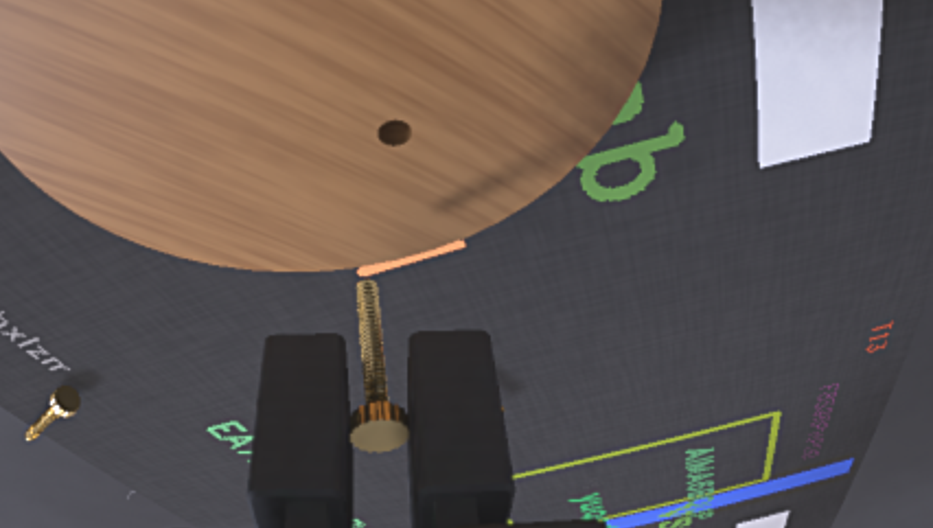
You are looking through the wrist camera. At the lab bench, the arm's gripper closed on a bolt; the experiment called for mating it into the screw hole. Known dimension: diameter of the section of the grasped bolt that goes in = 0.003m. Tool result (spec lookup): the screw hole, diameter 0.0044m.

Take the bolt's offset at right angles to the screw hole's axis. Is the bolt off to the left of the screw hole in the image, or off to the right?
It's off to the left.
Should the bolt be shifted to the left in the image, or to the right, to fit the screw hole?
It should be shifted to the right.
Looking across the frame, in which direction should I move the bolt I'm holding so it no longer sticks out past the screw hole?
To the right.
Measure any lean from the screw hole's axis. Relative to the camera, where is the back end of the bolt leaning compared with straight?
Toward the camera
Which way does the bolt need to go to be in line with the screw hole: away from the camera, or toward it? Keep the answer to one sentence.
It needs to go toward the camera.
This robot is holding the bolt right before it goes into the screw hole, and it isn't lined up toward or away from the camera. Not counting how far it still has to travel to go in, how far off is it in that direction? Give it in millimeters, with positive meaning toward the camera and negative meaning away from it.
-20 mm
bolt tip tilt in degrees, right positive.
-2
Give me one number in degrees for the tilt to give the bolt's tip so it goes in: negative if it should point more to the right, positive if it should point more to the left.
-2°
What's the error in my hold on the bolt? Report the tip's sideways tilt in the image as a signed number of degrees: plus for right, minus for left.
-2°
